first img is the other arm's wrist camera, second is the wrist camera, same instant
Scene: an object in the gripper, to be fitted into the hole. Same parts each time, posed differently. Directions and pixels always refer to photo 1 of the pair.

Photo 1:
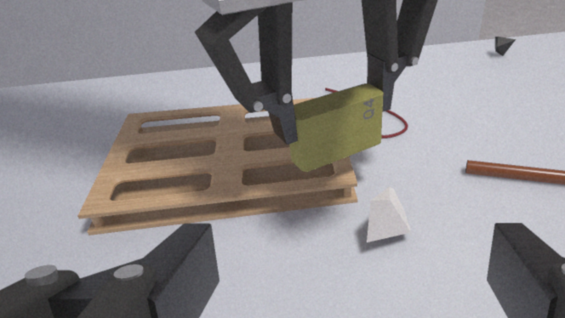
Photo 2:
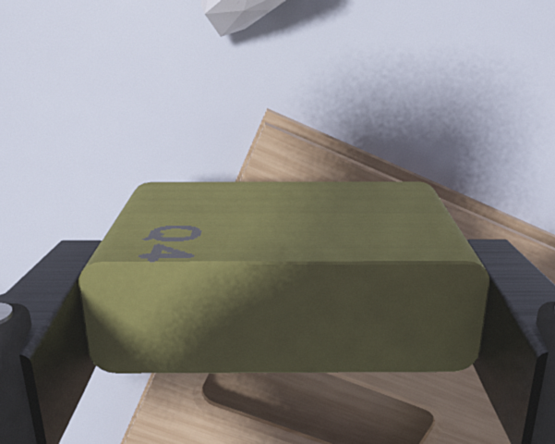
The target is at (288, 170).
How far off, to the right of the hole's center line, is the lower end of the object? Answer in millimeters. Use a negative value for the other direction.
31.9
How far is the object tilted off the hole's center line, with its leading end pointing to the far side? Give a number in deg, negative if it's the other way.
0
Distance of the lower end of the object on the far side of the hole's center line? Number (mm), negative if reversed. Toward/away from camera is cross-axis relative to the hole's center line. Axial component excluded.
-8.1
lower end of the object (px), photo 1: (337, 150)
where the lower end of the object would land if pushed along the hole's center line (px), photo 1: (338, 173)
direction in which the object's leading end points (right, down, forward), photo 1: [0.00, 0.76, 0.66]

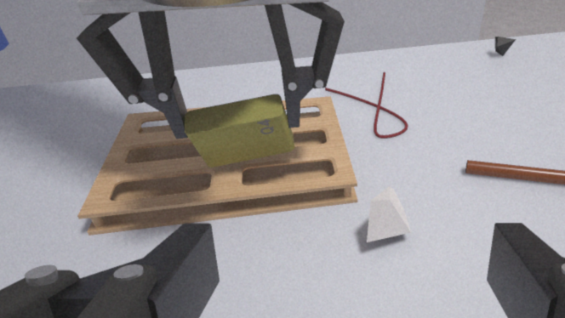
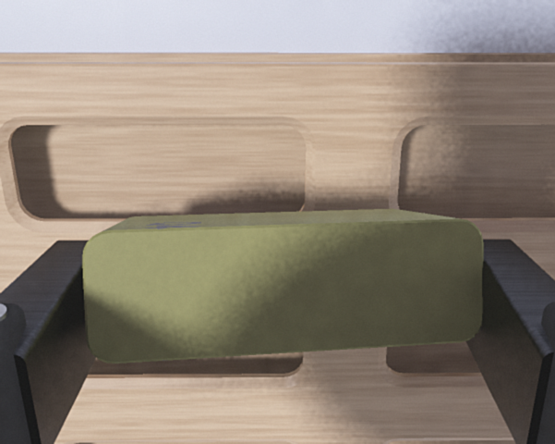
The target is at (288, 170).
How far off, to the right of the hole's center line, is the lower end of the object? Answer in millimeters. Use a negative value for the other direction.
-21.1
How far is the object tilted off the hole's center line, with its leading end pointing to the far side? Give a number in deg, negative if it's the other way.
19
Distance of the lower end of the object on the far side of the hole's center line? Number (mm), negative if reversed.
14.8
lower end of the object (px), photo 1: (250, 148)
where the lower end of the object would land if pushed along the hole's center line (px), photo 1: (253, 162)
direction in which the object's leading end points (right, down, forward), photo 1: [0.07, 0.48, 0.87]
